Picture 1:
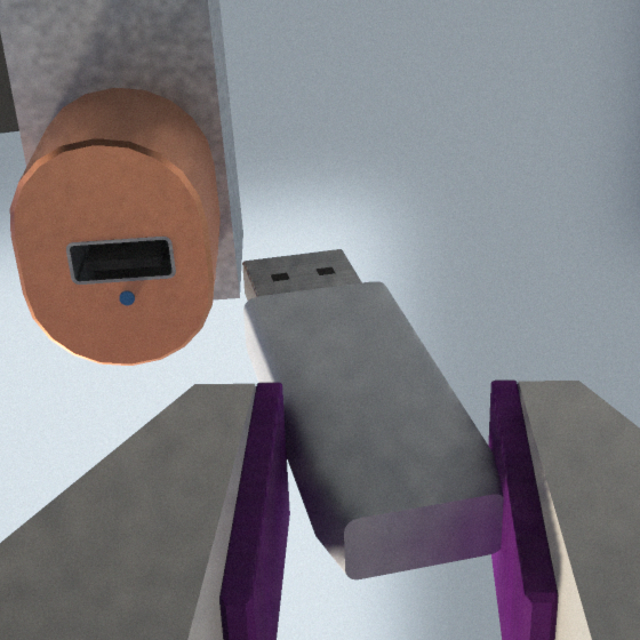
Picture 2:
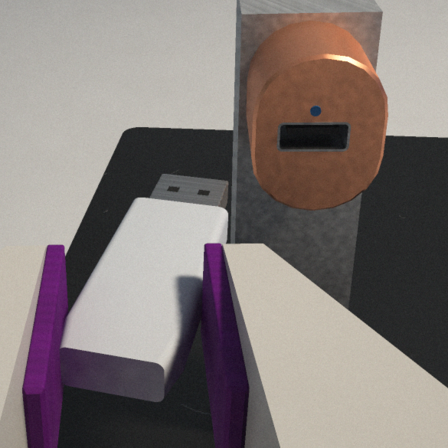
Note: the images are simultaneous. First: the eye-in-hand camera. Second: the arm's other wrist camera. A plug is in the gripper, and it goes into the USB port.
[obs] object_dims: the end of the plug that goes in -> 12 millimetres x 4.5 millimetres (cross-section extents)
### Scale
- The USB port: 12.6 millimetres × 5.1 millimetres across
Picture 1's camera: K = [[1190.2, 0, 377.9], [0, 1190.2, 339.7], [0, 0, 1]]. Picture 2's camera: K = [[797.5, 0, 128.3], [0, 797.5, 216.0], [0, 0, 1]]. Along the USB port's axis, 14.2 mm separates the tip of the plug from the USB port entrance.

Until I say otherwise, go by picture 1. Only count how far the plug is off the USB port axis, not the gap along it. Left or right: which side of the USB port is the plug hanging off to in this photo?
right
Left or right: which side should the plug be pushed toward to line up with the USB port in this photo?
left
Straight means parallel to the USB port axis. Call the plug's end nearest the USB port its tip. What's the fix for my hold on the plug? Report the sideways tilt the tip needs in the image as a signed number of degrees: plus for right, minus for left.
11°
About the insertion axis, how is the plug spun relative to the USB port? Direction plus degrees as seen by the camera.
CW 2°
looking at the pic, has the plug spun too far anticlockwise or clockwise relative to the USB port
clockwise
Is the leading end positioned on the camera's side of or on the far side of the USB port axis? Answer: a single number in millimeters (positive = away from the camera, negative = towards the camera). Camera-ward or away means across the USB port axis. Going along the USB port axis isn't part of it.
-8
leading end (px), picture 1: (293, 271)
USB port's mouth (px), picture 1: (121, 260)
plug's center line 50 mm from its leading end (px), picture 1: (418, 522)
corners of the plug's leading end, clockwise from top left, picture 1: (241, 260), (342, 247), (343, 281), (244, 294)
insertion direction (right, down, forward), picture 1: [-0.08, -0.48, 0.87]
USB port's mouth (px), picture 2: (313, 137)
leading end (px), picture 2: (194, 187)
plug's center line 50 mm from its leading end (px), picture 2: (115, 364)
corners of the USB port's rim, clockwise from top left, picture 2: (280, 124), (348, 124), (346, 149), (279, 149)
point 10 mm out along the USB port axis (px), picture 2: (320, 159)
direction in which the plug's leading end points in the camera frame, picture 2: [0.27, -0.47, 0.84]
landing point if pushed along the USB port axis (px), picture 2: (195, 154)
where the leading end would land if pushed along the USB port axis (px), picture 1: (291, 224)
